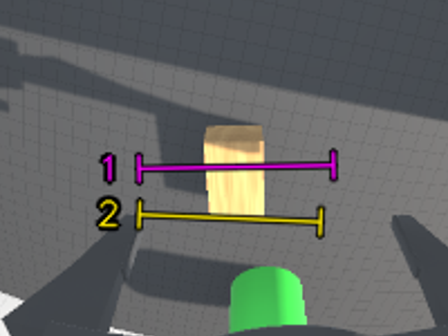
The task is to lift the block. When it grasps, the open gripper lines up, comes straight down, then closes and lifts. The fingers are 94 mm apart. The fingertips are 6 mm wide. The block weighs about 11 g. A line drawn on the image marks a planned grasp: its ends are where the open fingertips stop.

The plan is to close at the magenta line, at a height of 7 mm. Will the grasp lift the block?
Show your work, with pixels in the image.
Open fingertips: (139, 168) and (333, 165)
Way in: clear.
The fingers overlap it by 10 mm from their tips.
Width at the pads: 25 mm
Once gripped, the pads press on it head-on.
Weight: about 11 g
Center of mass: (235, 172), 1 mm horizontally from the middle of where it's gripped
The pads can hold that.
Answer: Yes
